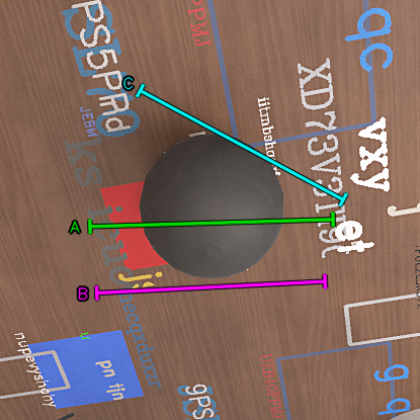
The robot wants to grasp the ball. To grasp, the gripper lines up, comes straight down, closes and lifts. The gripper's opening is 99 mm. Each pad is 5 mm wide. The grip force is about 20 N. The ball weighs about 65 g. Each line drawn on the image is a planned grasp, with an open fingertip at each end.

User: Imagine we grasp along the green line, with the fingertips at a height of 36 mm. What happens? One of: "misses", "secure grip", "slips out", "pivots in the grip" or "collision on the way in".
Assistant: secure grip
